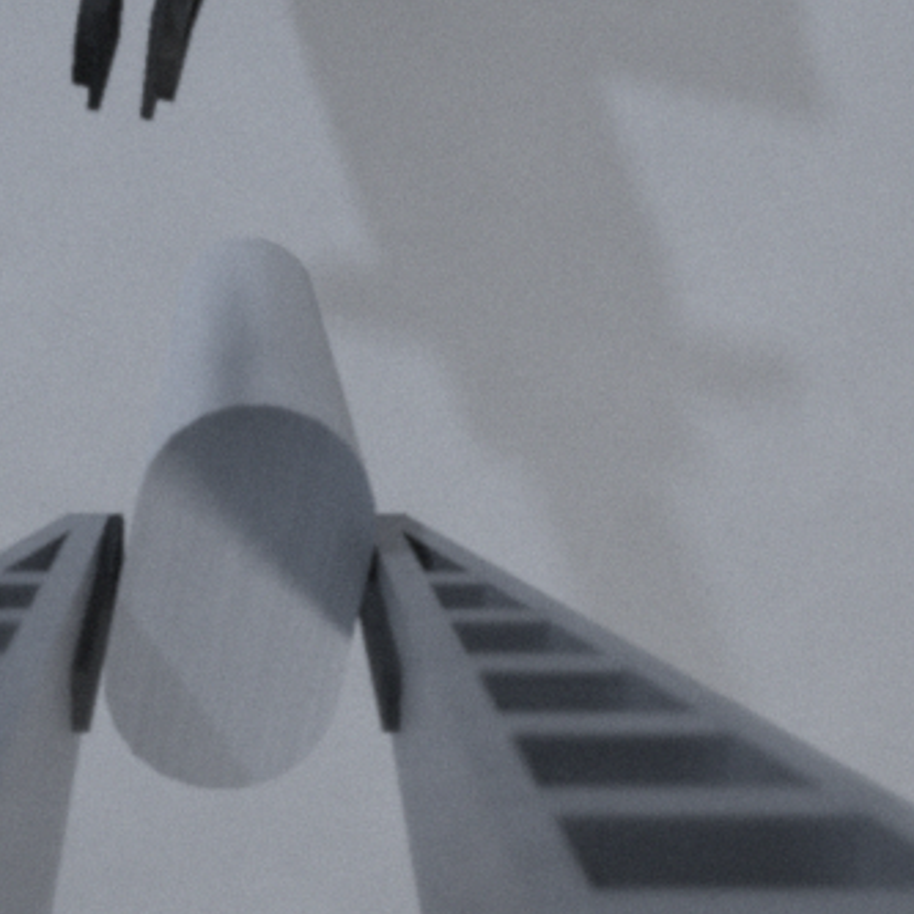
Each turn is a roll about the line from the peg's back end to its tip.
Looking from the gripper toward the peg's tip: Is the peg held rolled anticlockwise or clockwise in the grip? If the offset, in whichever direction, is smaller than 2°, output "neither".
Clockwise

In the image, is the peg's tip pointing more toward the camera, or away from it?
Away

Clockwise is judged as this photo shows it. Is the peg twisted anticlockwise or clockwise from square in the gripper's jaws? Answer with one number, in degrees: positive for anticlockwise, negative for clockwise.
-11.4
